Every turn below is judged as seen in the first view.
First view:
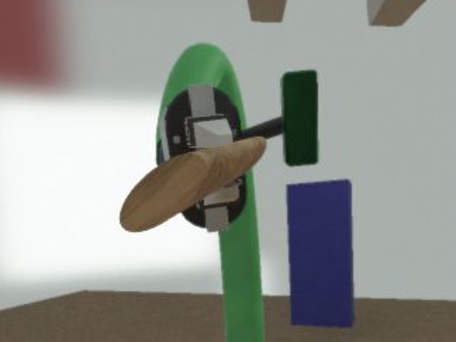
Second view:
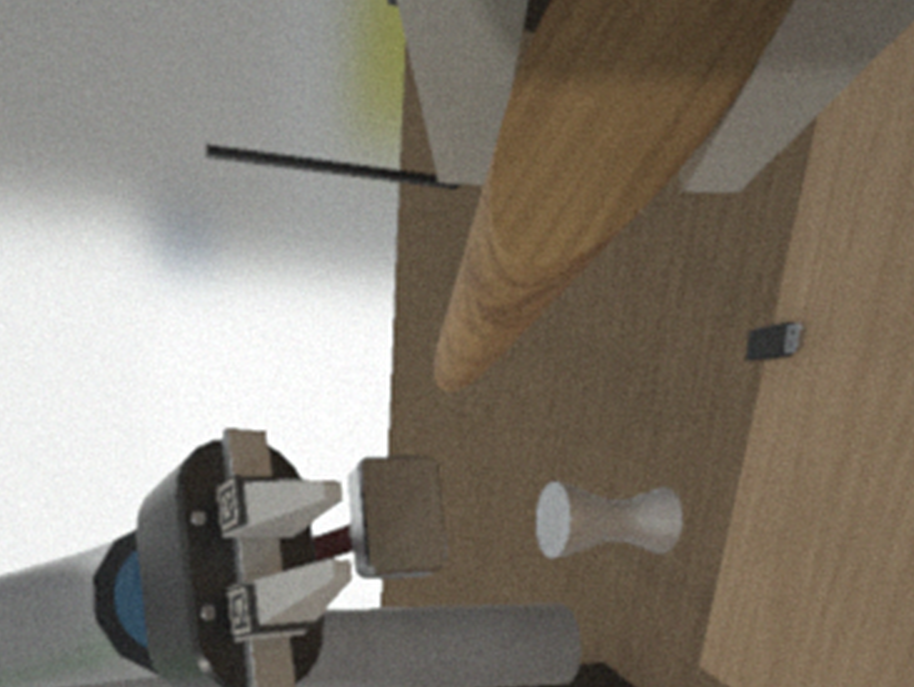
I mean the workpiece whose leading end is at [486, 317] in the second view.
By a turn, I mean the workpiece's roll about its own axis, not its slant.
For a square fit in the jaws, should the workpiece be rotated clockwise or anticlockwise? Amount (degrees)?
Clockwise, 31.4°

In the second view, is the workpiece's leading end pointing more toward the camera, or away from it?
Away

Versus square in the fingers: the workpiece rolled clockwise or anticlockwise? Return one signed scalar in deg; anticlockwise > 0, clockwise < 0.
31.4
